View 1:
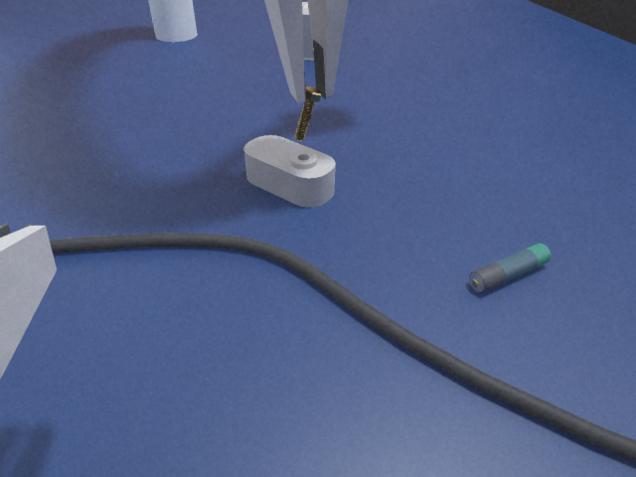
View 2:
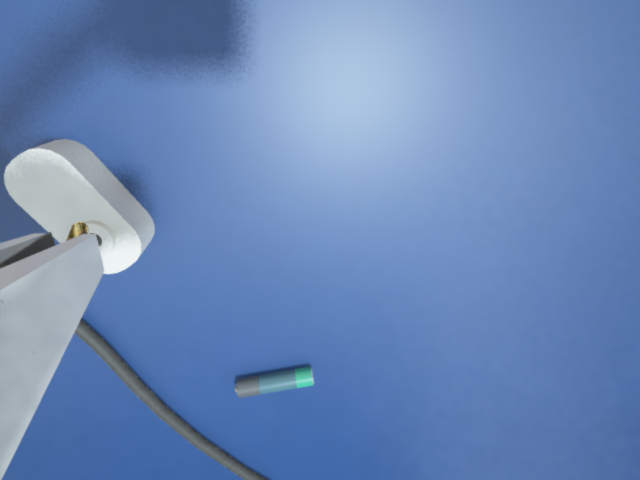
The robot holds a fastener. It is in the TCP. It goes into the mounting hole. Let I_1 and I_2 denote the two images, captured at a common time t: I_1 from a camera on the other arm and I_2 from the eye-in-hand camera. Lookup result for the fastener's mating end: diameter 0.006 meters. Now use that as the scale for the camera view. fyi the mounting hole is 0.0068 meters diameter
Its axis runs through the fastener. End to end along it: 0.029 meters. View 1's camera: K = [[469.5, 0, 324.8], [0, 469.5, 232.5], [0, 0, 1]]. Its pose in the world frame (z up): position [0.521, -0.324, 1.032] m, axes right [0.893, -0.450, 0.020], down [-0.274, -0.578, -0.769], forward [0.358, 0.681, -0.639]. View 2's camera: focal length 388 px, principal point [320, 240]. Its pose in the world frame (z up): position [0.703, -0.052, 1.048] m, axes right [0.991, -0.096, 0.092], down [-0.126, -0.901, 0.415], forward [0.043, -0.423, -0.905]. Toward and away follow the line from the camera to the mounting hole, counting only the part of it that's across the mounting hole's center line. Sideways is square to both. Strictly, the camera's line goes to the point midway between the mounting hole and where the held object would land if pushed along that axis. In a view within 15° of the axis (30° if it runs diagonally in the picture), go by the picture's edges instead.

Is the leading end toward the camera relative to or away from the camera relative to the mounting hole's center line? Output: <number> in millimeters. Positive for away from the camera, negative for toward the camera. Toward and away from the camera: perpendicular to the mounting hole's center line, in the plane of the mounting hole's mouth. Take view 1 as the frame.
+8.1
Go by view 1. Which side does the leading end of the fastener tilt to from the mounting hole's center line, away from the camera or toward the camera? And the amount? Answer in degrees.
toward, 5 deg
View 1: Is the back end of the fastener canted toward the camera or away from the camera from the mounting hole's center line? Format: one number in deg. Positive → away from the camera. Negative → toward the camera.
+5
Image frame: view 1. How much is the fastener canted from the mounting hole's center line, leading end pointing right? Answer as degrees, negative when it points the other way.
-17
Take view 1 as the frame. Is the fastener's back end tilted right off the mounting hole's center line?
yes
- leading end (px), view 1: [298, 138]
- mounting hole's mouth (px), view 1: [303, 157]
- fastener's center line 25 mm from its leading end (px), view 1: [311, 97]
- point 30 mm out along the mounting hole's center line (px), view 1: [302, 107]
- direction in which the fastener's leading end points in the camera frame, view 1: [-0.31, 0.79, 0.53]
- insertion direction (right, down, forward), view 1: [-0.02, 0.77, 0.64]
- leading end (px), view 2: [80, 228]
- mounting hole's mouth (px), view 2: [93, 240]
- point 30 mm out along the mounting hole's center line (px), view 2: [55, 276]
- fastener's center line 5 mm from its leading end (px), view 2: [78, 233]
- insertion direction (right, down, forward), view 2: [-0.09, -0.42, 0.90]
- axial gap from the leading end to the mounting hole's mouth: 7.3 mm
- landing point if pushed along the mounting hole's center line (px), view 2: [88, 221]
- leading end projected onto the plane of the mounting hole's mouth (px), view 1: [298, 150]
